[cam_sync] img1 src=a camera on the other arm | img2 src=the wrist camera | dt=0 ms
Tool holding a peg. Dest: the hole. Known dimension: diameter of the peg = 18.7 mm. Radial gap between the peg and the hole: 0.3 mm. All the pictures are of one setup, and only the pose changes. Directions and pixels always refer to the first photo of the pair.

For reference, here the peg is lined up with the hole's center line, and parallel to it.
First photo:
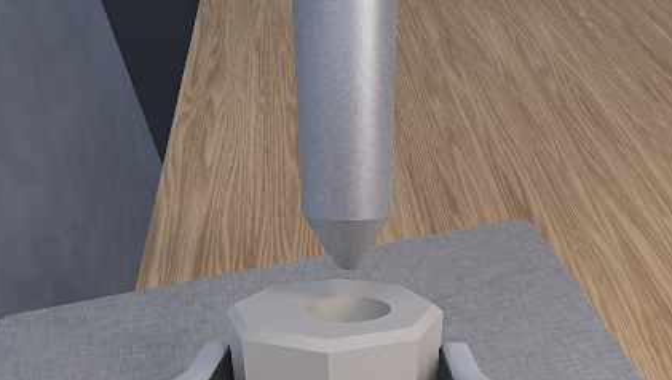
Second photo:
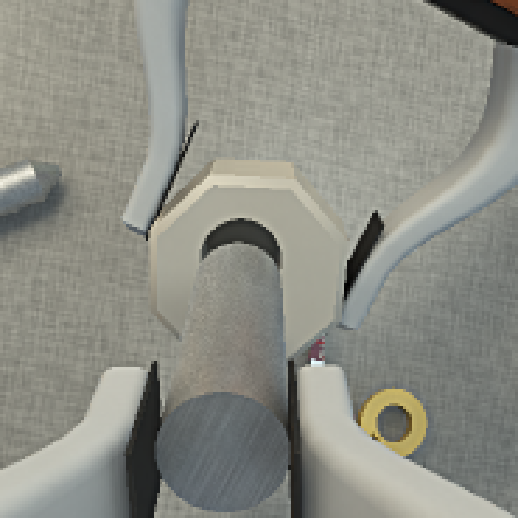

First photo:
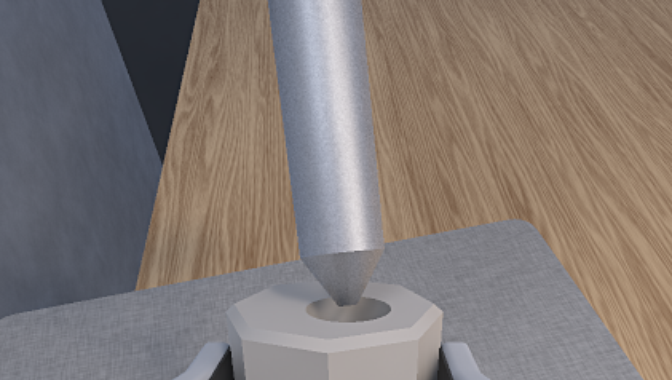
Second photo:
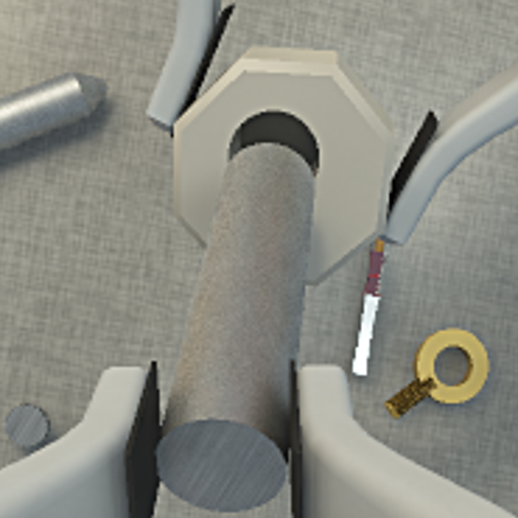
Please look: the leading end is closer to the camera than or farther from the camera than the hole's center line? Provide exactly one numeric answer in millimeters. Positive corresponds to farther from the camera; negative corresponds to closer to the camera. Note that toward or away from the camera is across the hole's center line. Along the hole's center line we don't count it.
0.2
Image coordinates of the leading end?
(347, 305)
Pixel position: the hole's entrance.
(348, 308)

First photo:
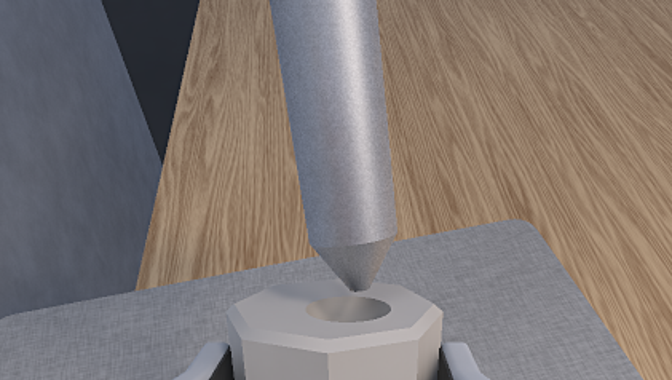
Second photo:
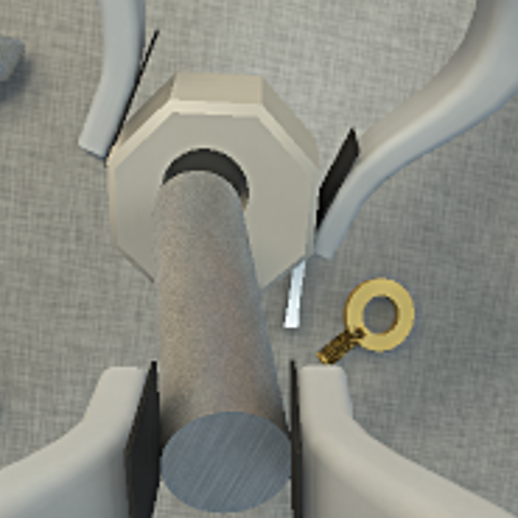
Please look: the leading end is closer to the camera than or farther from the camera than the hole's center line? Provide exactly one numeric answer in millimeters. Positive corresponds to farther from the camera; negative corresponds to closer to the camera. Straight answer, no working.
-1.0
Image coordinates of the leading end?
(359, 288)
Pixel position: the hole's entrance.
(348, 308)

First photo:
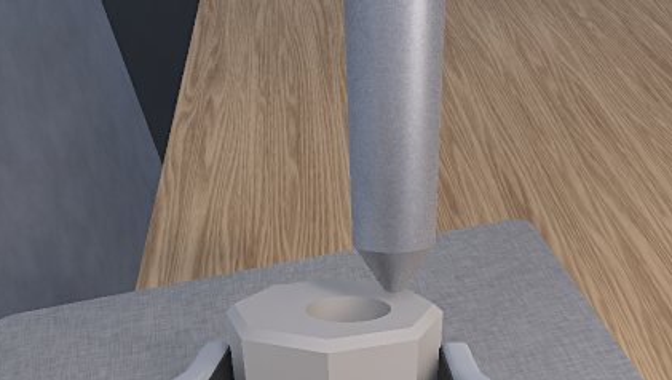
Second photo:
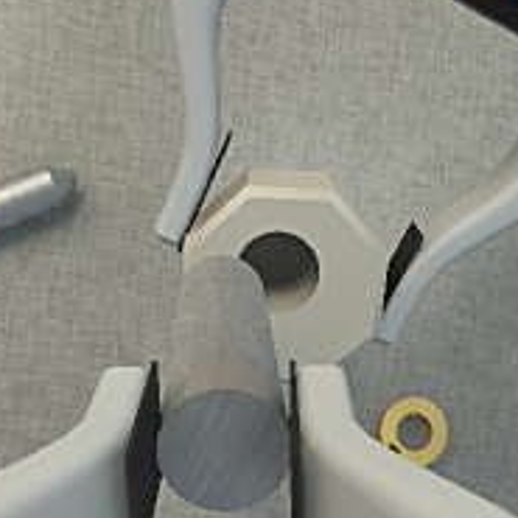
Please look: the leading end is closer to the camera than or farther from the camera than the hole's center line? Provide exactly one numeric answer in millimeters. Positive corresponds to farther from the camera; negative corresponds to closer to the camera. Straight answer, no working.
7.5
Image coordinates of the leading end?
(393, 289)
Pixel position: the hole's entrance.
(348, 308)
